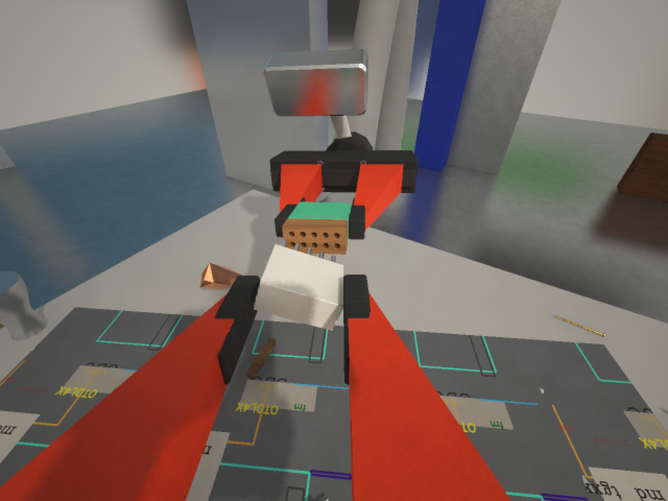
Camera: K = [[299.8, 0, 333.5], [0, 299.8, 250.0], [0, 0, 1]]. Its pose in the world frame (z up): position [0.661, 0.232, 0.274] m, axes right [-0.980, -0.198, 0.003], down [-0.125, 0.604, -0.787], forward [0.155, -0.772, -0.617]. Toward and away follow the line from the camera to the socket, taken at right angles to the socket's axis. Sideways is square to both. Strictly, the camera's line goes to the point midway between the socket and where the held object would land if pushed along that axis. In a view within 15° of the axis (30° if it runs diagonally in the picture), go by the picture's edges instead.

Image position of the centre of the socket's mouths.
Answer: (314, 240)
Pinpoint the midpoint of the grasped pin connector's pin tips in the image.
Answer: (307, 255)
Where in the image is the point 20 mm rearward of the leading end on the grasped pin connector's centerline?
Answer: (302, 283)
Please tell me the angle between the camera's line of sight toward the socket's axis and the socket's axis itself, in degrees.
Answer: 27
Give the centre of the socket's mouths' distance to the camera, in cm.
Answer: 13.4 cm
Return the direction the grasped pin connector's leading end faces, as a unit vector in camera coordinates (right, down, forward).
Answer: [0.02, -0.49, 0.87]
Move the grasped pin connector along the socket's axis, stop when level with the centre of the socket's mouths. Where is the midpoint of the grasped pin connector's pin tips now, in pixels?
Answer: (314, 240)
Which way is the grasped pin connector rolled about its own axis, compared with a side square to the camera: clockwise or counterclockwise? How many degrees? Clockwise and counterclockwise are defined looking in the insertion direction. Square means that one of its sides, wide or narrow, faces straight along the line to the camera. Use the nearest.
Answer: 8 degrees clockwise
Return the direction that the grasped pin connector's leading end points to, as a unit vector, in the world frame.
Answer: [0.18, -0.97, -0.16]
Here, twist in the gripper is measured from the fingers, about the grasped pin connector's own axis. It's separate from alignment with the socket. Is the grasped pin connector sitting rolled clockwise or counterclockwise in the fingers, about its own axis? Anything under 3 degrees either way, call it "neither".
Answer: clockwise
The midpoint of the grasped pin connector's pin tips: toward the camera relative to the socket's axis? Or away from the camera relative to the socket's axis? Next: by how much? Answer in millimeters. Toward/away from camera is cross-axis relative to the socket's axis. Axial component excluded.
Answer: 0.0 mm
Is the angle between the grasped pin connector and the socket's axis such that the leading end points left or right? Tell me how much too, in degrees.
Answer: 6 degrees left
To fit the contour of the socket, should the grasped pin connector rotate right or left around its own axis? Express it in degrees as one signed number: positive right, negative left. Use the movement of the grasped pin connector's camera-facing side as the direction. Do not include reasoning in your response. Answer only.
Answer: -21
